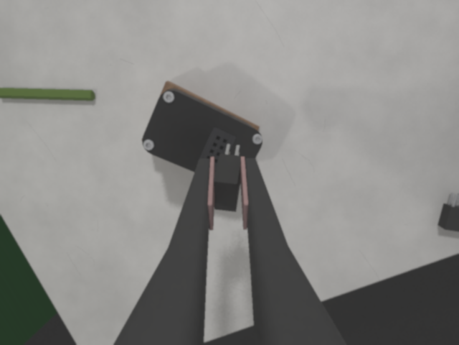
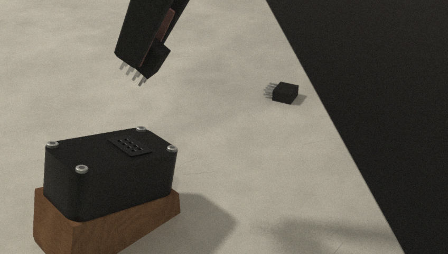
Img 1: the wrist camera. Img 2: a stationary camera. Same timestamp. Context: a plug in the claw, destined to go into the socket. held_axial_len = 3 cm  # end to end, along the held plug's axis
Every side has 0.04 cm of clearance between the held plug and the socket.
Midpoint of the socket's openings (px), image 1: (216, 149)
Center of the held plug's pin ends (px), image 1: (233, 156)
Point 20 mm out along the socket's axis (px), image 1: (220, 156)
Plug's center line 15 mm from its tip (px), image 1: (229, 175)
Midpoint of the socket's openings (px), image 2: (129, 144)
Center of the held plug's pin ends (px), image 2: (132, 75)
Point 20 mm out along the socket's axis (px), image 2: (133, 115)
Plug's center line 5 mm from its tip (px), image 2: (135, 70)
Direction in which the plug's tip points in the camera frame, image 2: [-0.51, 0.58, 0.64]
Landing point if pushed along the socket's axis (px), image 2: (124, 139)
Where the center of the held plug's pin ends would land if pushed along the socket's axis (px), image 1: (223, 140)
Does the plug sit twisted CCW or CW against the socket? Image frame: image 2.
It sits twisted 25° CCW.
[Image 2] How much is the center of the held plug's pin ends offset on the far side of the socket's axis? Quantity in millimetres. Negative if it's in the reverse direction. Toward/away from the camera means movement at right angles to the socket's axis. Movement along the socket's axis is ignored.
7.0
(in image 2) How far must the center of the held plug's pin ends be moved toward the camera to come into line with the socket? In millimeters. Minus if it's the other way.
7.0
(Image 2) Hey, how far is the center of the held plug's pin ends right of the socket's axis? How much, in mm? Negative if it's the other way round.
-3.4
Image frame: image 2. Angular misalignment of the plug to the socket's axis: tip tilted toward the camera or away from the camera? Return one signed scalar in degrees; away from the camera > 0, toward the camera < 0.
27
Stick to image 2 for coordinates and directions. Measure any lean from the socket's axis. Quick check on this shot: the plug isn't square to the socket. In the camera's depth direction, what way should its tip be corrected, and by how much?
Toward the camera, 27°
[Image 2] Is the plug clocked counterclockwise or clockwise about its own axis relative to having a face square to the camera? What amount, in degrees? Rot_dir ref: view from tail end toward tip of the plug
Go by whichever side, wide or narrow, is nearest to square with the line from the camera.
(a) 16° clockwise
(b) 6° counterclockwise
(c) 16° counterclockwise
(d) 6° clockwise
a
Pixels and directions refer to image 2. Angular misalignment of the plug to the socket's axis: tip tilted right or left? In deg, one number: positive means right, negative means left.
-17
